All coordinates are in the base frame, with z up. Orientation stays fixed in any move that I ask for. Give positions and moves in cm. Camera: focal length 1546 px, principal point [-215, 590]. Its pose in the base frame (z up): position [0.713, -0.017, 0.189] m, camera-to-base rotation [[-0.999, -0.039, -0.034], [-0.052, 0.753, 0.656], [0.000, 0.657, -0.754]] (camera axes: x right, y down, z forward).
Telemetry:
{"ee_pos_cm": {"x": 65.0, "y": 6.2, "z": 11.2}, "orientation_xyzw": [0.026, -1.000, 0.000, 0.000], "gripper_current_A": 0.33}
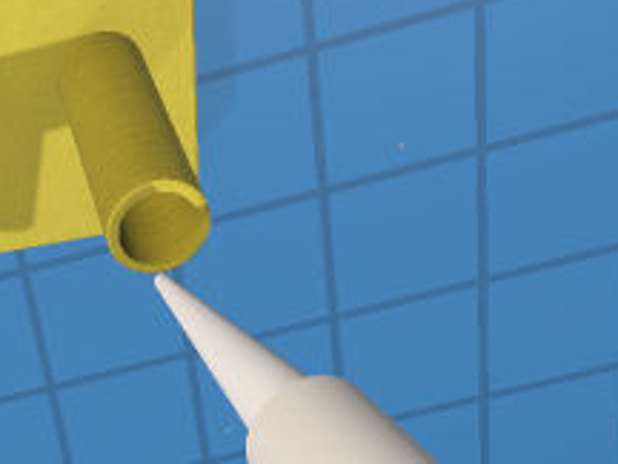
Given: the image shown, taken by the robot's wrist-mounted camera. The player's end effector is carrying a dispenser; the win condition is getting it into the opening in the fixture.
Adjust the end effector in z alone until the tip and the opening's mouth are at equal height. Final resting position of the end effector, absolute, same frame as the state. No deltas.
{"x": 65.0, "y": 6.2, "z": 10.8}
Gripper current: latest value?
0.33 A
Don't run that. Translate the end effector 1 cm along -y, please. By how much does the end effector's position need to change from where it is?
{"x": 0.0, "y": -1.0, "z": 0.0}
